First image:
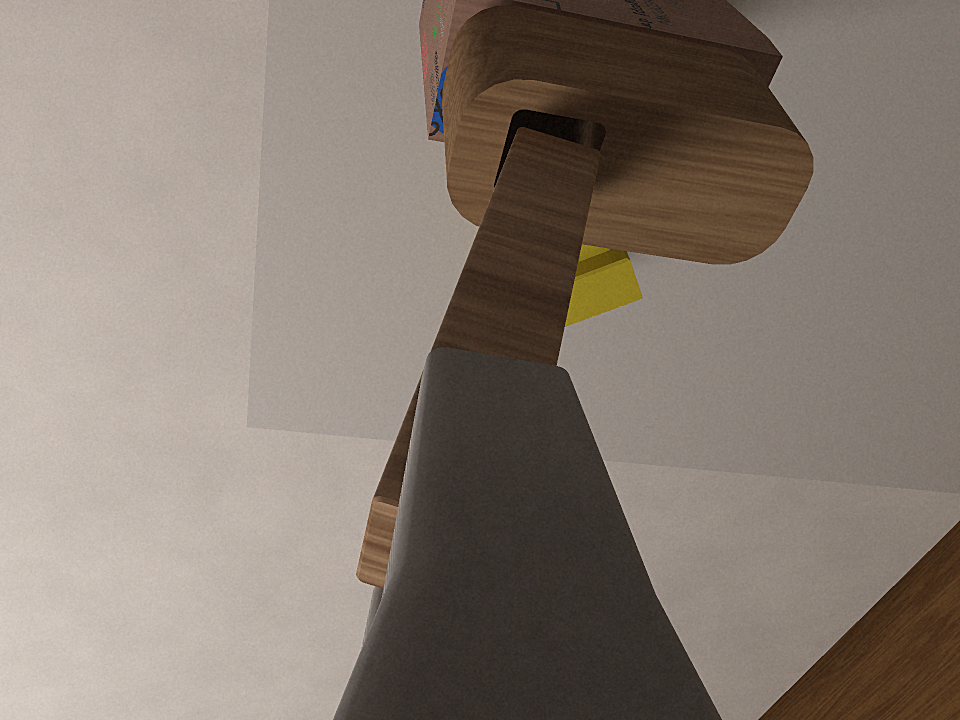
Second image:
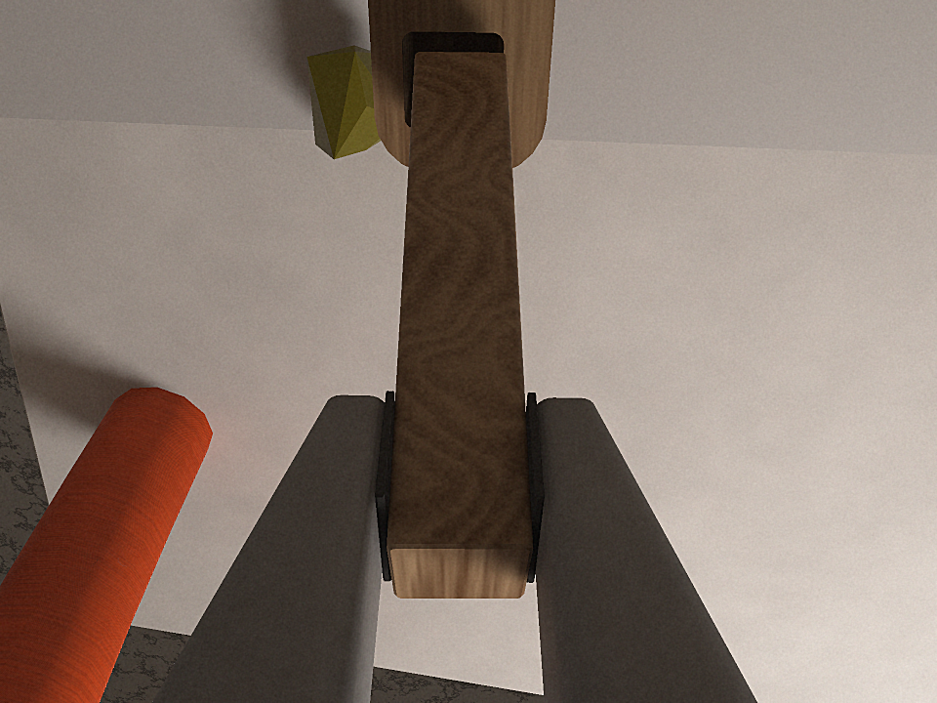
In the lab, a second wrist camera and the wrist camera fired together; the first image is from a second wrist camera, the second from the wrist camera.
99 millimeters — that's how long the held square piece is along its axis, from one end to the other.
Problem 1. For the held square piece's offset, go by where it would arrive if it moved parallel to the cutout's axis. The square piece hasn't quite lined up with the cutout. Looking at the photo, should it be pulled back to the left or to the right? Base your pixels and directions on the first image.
It should be pulled back to the right.
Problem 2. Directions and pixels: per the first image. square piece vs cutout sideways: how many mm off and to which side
0.8 mm, left
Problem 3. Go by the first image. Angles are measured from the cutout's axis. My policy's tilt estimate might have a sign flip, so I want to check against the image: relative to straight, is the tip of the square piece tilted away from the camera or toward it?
The tip is tilted away from the camera.
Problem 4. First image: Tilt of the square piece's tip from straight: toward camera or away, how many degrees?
Away, 7°
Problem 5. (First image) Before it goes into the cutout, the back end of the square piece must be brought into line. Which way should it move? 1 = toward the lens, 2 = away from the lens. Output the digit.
2
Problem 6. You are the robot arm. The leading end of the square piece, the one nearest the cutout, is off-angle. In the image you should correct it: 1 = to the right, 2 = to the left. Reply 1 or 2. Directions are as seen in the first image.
2
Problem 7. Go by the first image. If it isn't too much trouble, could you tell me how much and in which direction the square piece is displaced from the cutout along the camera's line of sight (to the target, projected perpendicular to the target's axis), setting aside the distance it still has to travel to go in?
1.3 mm away from the camera
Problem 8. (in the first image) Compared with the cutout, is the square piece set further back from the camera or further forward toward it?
Further back
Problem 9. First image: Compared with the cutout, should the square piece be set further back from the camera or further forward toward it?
Further forward
